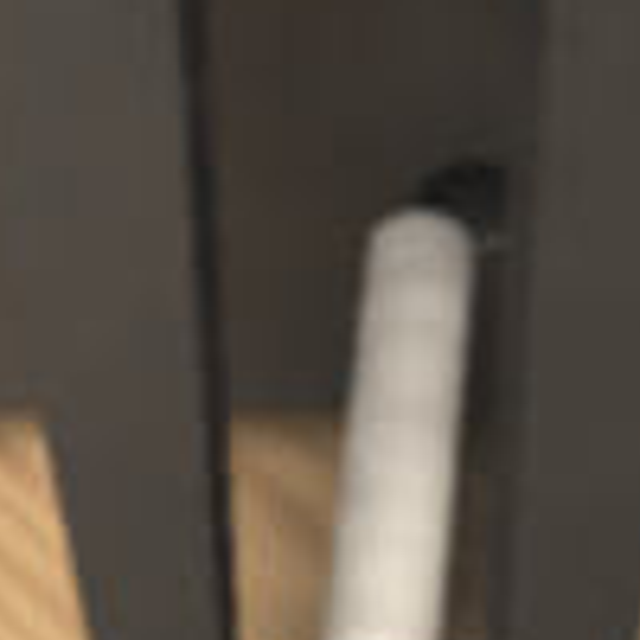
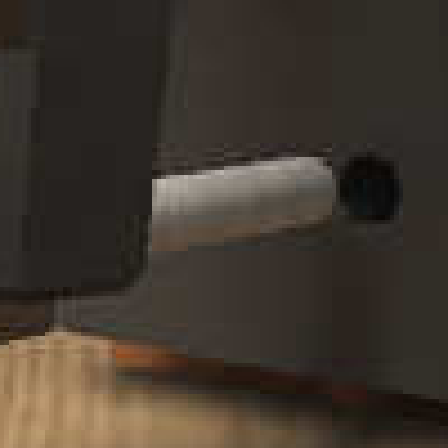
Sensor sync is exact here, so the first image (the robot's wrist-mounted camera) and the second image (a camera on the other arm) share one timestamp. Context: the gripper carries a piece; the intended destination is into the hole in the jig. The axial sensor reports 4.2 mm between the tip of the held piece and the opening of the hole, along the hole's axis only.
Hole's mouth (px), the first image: (473, 205)
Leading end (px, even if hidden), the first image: (422, 242)
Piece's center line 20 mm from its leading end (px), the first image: (399, 466)
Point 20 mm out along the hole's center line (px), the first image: (481, 415)
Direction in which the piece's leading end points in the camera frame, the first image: [0.08, -0.87, 0.49]
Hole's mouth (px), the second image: (368, 191)
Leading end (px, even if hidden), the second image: (315, 188)
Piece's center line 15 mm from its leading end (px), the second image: (209, 207)
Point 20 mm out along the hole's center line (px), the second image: (243, 211)
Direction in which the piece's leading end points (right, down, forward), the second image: [0.58, -0.09, 0.81]
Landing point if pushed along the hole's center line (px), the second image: (340, 184)
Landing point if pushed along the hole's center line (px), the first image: (421, 201)
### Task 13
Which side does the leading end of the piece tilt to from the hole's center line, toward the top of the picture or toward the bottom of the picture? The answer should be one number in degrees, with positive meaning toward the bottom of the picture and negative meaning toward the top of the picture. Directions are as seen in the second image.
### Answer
-0.8
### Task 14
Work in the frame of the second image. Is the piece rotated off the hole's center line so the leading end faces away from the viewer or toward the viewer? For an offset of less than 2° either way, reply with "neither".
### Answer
Toward
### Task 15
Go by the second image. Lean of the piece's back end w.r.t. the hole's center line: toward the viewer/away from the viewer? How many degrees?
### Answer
5.0° away
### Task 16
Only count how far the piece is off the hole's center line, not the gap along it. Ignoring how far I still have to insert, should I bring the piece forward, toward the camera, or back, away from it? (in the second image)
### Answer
I should bring it forward.
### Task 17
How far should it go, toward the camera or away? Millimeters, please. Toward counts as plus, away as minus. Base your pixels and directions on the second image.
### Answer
+3 mm
